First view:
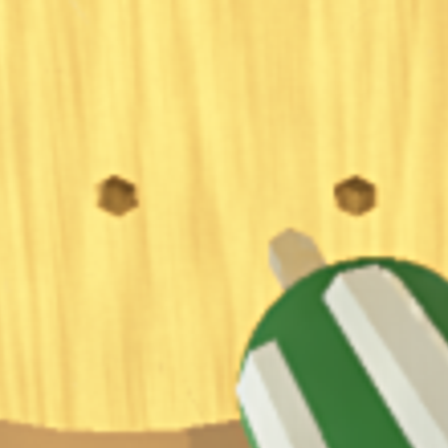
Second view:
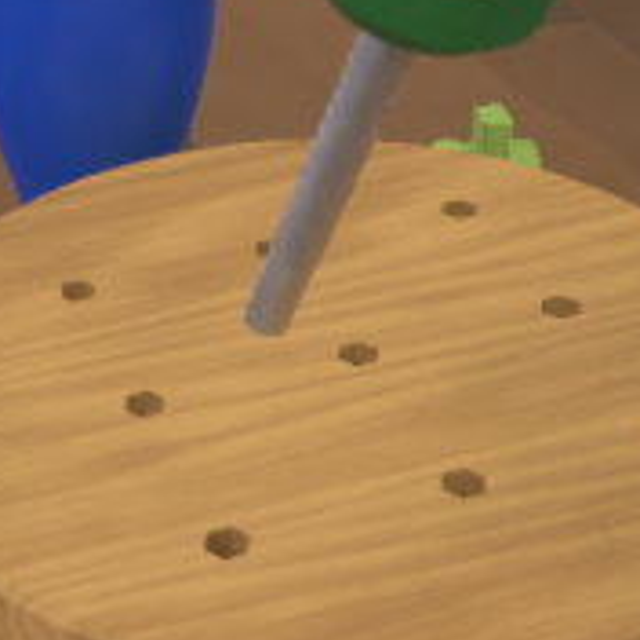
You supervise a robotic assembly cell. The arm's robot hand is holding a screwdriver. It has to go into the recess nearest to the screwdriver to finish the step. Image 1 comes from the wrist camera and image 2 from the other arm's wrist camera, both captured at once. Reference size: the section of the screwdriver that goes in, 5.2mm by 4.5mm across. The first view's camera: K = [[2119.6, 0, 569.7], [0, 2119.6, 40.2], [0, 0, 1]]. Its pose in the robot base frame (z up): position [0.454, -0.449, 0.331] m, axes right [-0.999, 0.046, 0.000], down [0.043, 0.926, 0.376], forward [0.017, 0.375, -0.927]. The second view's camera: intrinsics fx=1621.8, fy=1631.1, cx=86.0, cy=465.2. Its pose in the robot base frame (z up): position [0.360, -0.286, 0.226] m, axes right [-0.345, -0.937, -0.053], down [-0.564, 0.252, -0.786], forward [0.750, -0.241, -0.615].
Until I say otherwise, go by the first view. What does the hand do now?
Tilt the screwdriver's rear end 13° left and 16° away from the camera, pivoting on its leading end. Shift the screwdriver 6 mm right and 5 mm away from the camera. Then guide it straight in.
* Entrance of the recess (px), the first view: (355, 196)
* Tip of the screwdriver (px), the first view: (289, 250)
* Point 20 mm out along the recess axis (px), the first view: (338, 278)
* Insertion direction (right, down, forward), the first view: [0.00, -0.38, 0.93]
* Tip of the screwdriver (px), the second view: (264, 322)
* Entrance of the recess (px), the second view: (227, 543)
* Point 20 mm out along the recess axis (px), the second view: (227, 393)
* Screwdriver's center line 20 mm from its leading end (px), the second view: (329, 174)
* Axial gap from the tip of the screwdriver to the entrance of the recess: 25 mm
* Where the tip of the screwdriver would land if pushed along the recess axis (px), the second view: (261, 506)
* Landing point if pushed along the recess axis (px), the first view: (315, 150)
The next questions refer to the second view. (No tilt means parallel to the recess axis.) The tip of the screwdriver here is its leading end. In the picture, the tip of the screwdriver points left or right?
left
